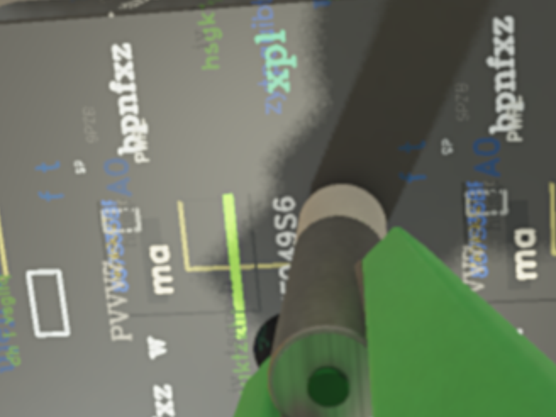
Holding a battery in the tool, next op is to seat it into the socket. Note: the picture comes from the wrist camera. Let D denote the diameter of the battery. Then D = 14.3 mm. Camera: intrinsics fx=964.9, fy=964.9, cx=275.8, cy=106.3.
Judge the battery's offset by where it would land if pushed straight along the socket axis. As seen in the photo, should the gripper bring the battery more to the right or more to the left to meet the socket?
It should bring it more to the left.

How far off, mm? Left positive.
-5 mm

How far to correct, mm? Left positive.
5 mm

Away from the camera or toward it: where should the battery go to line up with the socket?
Away from it
